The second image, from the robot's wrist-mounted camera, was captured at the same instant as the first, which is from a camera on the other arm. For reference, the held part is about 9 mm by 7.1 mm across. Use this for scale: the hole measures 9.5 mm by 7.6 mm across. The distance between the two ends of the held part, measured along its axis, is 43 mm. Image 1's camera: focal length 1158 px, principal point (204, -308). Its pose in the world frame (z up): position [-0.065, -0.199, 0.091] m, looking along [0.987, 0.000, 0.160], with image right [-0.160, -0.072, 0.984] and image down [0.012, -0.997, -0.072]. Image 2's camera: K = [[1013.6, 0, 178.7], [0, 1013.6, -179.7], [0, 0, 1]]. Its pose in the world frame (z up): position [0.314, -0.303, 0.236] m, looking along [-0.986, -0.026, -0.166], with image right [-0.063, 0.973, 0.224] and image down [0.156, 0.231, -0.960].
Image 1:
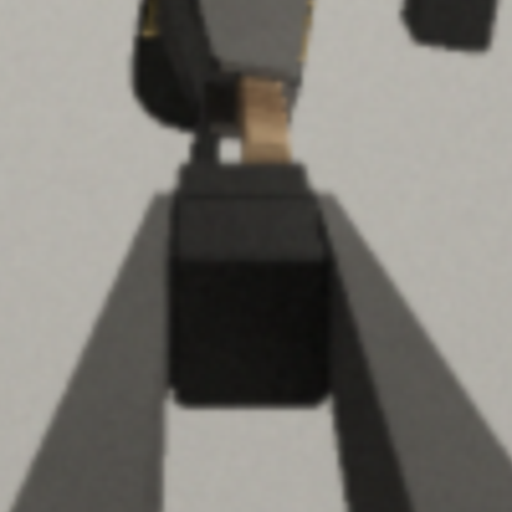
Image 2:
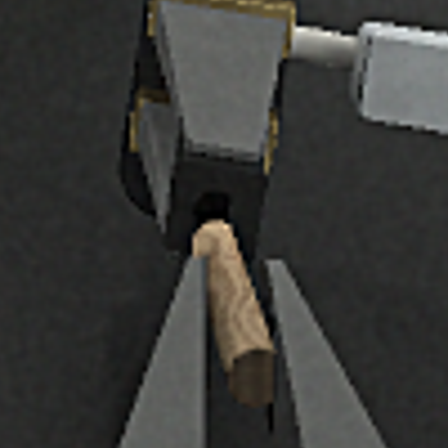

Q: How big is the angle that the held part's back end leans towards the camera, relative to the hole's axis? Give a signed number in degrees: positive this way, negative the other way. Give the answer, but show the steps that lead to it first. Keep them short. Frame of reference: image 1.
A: Leading end at (266, 155)
20 mm back along its center line: (260, 101)
If it were straight, that would be at (261, 114)
The difference has a component of 14.0 px towards the camera
At about 5.1 px/mm, that's 14.0 / 5.1 = 2.7 mm
Its back end leans asin(2.7 / 20) = 8° that way, so its leading end points away from the camera
Final answer: 8
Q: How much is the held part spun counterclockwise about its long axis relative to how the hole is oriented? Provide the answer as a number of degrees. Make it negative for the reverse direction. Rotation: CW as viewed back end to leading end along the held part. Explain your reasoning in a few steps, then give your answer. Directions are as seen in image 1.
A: Across its leading end, its midline runs from (241, 152) to (291, 159)
Matched to the hole, that would run from (241, 155) to (291, 155)
So it's rolled about 9° counterclockwise
Final answer: 9
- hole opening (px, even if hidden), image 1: (242, 226)
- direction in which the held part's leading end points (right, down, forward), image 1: [0.01, 0.14, -0.99]
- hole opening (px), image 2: (215, 212)
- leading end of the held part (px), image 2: (215, 244)
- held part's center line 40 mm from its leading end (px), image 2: (254, 366)
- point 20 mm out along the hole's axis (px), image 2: (216, 251)
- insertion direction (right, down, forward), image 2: [0.03, 0.00, 1.00]
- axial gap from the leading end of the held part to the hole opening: 29.9 mm
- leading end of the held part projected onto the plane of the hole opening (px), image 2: (214, 187)
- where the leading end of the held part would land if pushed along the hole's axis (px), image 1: (276, 233)
